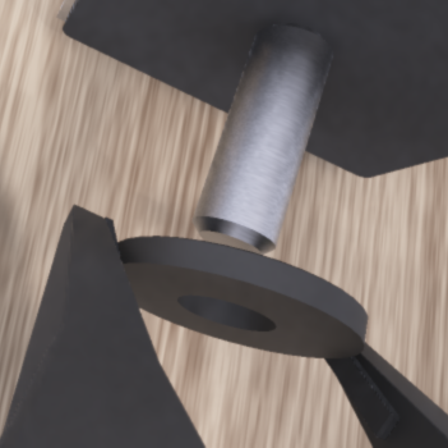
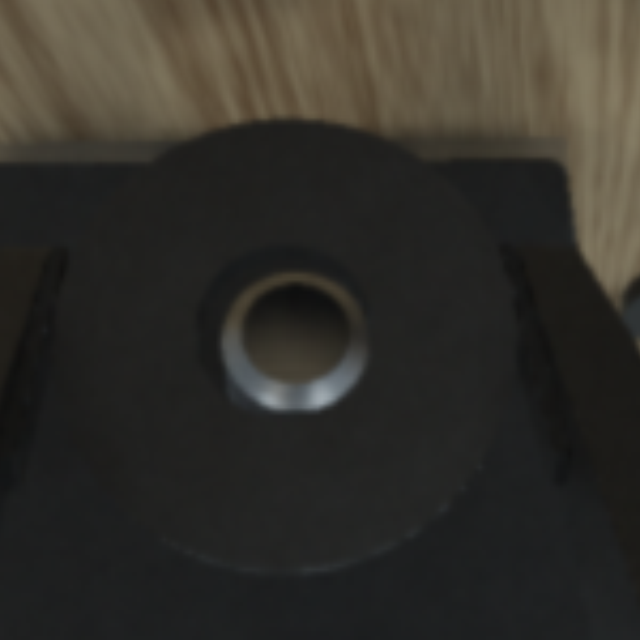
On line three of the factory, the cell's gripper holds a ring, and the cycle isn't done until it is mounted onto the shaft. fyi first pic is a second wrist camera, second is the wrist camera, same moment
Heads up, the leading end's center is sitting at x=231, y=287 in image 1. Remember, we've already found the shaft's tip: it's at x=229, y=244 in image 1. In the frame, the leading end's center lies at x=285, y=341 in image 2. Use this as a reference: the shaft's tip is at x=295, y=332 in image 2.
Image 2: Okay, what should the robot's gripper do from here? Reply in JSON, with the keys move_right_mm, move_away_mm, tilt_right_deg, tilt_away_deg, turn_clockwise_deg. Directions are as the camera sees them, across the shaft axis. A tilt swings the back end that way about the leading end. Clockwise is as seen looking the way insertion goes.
{"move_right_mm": 1.0, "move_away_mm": 4.1, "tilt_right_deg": 2, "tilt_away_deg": 6, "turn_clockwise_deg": 0}
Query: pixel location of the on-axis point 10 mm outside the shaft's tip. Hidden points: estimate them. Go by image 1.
x=213, y=296
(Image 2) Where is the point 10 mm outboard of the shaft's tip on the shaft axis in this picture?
x=295, y=294
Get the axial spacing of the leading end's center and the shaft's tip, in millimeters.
8 mm
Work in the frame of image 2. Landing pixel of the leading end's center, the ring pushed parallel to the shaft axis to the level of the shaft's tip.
x=286, y=370
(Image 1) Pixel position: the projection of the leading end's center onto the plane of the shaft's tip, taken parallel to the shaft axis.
x=245, y=244
